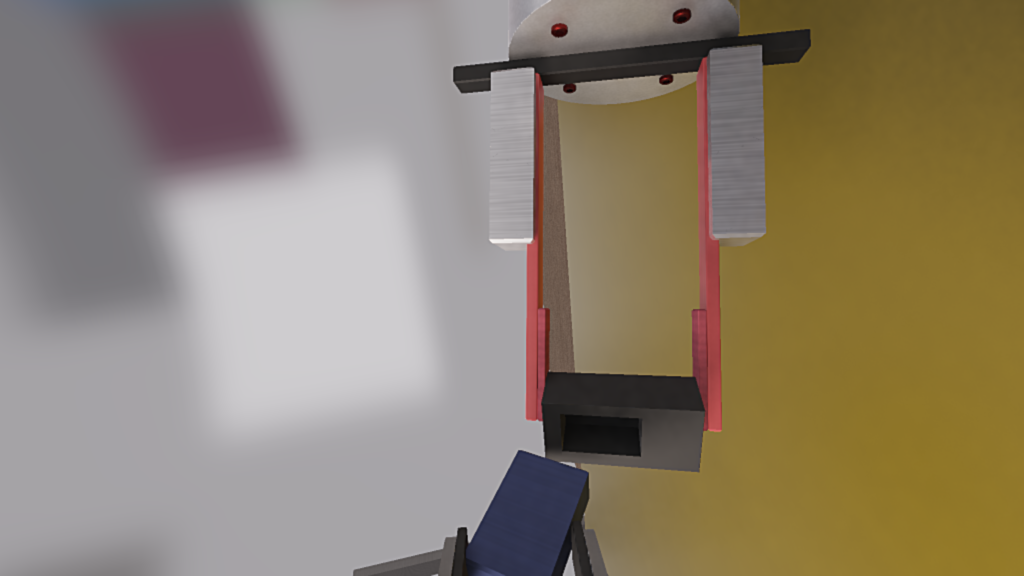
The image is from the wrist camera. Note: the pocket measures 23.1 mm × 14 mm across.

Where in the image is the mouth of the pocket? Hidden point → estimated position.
[600, 435]
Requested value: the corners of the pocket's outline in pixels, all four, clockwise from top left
[559, 414], [642, 418], [641, 456], [562, 451]
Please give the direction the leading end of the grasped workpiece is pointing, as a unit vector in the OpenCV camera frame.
[0.42, -0.53, 0.73]
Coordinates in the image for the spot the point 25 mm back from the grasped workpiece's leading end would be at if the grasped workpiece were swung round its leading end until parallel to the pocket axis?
[543, 551]
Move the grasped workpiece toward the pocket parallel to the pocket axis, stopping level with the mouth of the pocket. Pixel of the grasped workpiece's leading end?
[557, 450]
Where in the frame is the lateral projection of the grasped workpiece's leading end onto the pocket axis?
[600, 456]
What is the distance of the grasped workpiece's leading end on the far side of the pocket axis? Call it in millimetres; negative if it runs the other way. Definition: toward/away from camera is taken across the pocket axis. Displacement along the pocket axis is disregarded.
+7.9
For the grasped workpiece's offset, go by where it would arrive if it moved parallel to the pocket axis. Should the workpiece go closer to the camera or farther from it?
Closer
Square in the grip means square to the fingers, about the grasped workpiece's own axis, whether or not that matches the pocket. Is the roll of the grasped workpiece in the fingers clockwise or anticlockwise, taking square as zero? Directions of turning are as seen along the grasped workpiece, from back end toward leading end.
anticlockwise
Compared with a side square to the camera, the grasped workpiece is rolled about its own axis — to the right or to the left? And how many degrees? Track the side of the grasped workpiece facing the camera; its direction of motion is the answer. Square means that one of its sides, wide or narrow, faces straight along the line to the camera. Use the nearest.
left, 17 degrees
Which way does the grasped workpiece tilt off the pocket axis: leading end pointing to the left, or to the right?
right
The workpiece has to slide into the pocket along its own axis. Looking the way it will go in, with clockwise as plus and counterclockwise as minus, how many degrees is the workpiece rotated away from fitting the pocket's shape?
+2°
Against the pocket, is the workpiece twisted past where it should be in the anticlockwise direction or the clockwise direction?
clockwise
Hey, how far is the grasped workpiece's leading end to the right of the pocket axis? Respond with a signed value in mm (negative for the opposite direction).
-12.2
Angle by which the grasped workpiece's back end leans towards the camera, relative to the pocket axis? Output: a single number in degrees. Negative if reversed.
-11
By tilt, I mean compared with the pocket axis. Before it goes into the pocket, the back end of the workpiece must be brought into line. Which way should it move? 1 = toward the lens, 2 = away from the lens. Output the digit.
1
